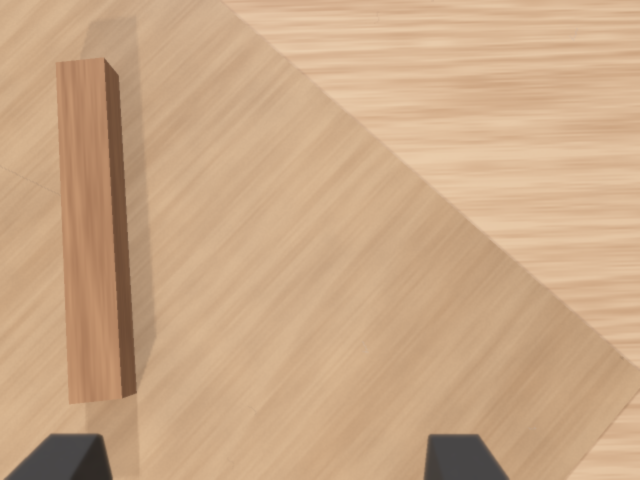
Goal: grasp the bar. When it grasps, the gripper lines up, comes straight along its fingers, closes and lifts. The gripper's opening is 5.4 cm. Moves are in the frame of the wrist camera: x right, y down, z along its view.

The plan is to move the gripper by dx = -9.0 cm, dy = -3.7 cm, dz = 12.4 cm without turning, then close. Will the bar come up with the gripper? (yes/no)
yes
